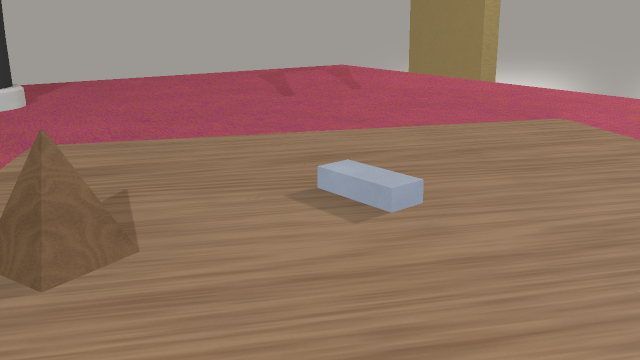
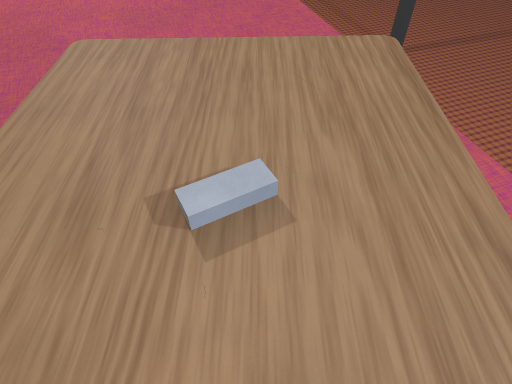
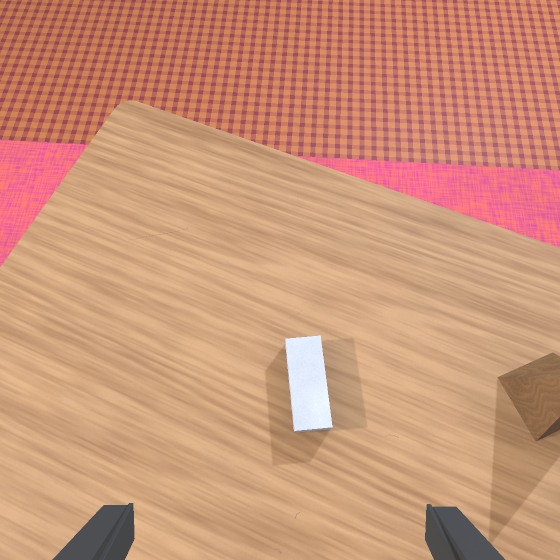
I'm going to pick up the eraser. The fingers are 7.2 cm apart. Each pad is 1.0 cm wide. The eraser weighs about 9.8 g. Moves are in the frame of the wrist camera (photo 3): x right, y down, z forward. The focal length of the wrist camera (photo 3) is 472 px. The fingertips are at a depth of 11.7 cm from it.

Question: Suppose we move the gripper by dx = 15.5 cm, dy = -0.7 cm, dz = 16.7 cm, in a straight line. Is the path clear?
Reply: No

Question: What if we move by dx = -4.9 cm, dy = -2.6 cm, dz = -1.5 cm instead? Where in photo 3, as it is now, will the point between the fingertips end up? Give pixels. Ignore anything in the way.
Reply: [51, 435]

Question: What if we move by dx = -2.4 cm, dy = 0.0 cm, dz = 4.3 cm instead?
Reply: [209, 456]

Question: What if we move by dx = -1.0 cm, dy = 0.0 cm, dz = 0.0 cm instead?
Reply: [240, 521]
